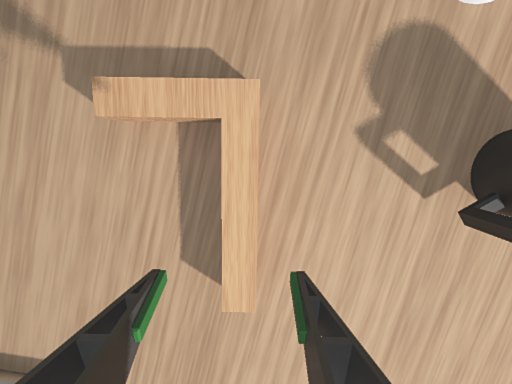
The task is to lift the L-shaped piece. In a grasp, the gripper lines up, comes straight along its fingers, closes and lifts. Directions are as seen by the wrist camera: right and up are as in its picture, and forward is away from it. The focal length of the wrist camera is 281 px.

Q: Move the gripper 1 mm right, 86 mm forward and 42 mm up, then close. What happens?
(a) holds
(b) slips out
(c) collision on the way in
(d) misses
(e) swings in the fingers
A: d

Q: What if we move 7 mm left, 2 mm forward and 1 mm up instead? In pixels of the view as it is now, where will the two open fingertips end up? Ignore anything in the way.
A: (150, 271) and (269, 272)

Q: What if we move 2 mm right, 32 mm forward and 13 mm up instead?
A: (193, 226) and (286, 227)
